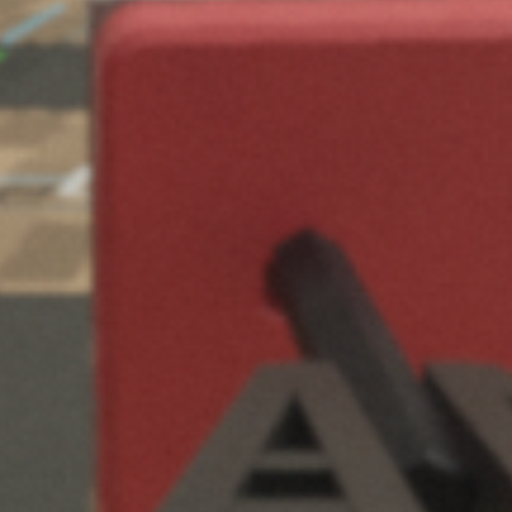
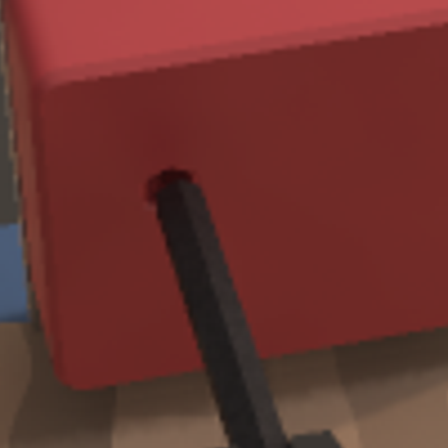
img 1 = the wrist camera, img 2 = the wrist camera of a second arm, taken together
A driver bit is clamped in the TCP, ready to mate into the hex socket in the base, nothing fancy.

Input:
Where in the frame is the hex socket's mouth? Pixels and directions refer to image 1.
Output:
(299, 285)
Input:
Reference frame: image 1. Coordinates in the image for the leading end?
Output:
(306, 264)
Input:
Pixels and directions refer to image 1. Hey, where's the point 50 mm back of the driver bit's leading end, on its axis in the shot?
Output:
(397, 450)
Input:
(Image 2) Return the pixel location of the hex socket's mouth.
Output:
(170, 191)
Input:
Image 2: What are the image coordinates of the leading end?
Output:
(177, 197)
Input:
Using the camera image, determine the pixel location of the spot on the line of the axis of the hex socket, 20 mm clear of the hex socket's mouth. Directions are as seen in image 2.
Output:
(208, 309)
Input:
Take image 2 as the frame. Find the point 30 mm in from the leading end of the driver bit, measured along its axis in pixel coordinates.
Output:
(238, 383)
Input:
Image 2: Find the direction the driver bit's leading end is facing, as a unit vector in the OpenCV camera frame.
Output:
[-0.21, -0.66, 0.72]
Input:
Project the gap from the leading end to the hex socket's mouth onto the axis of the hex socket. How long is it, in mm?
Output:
4 mm
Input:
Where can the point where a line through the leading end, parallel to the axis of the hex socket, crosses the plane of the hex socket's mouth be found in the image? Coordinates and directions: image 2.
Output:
(170, 176)
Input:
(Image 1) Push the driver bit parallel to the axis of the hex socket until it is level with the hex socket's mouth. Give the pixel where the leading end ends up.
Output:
(301, 254)
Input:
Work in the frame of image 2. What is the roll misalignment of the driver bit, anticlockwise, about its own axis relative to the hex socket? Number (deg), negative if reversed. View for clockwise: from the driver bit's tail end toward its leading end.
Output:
-1
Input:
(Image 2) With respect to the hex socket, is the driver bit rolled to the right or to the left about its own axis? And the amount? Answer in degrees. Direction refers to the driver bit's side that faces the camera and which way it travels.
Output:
Right, 1 degree
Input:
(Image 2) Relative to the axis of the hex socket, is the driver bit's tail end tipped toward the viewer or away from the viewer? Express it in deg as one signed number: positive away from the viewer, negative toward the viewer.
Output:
0
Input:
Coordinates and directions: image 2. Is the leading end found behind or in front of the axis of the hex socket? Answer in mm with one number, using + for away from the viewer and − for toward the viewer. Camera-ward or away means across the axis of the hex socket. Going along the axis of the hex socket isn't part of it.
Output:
-2
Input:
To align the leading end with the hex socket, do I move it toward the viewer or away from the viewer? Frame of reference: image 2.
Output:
Away
